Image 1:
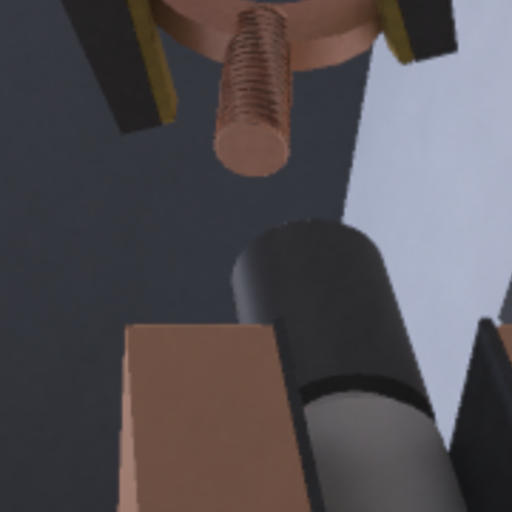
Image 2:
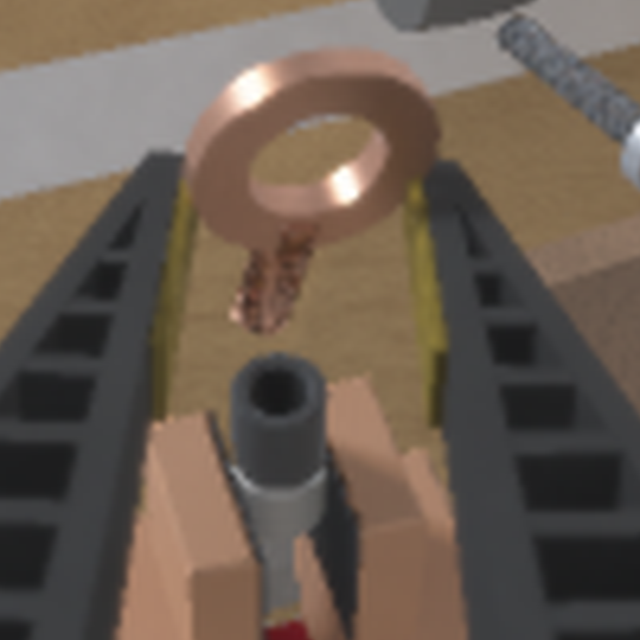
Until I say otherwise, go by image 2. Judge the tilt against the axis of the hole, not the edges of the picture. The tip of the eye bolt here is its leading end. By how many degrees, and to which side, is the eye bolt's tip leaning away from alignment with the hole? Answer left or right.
11.7 degrees, left
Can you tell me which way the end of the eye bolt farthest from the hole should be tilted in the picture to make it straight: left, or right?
Left
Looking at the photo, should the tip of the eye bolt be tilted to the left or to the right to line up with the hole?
To the right.
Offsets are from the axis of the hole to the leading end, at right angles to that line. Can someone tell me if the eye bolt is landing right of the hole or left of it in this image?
It's landing left of it.
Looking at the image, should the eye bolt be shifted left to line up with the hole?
No
